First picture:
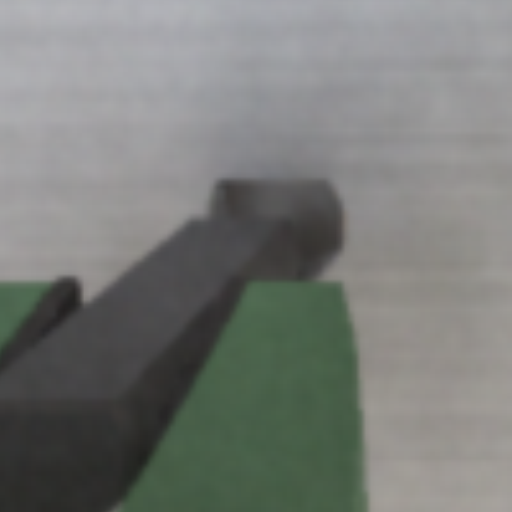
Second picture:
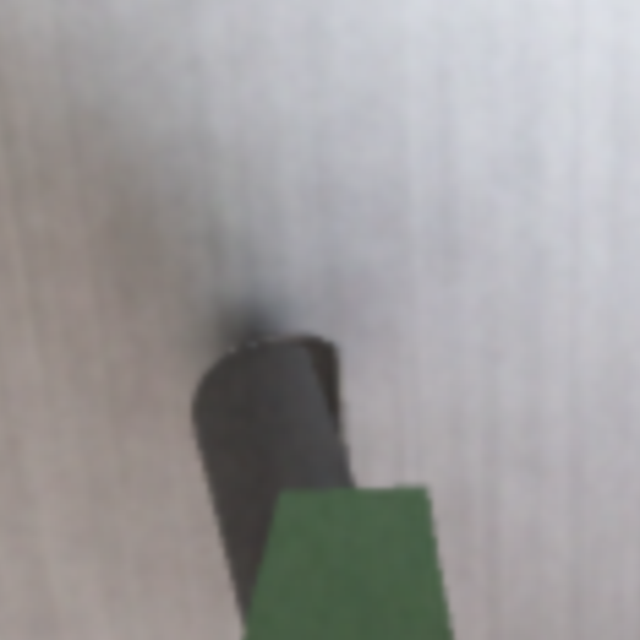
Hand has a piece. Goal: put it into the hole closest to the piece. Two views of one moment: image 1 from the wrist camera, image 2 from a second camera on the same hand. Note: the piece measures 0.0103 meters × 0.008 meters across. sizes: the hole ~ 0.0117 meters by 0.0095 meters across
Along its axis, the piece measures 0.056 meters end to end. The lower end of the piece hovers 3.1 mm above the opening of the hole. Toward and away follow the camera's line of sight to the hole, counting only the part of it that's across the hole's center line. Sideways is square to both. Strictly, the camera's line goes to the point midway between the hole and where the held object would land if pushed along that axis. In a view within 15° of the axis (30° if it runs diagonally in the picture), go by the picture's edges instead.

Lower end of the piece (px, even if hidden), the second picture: (265, 403)
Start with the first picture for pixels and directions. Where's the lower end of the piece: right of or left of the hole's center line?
Left
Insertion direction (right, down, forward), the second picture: [-0.06, -0.56, 0.83]
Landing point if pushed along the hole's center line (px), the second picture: (264, 381)
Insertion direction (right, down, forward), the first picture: [0.04, -0.38, 0.92]
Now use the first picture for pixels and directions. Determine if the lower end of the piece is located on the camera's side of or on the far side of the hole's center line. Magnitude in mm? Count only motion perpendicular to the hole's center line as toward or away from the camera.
2.6 mm to the far side
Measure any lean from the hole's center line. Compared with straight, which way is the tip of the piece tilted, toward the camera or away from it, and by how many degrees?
Away from the camera, 7°
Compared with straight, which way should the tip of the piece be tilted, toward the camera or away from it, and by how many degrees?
Toward the camera, 7°
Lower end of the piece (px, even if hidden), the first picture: (242, 250)
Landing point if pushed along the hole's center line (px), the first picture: (249, 238)
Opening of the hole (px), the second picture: (288, 411)
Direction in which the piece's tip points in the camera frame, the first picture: [0.02, -0.26, 0.97]
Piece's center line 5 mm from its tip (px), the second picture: (277, 442)
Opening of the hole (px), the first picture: (276, 222)
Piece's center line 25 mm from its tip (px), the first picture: (175, 318)
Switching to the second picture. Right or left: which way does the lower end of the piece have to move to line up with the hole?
Right
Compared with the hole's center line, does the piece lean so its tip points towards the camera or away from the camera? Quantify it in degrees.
1° towards
